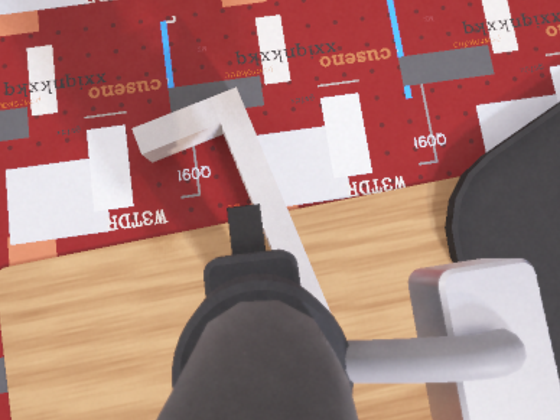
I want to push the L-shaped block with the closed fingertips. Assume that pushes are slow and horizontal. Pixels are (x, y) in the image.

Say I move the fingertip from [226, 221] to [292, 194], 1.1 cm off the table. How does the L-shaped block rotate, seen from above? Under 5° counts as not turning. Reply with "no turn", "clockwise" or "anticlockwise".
anticlockwise
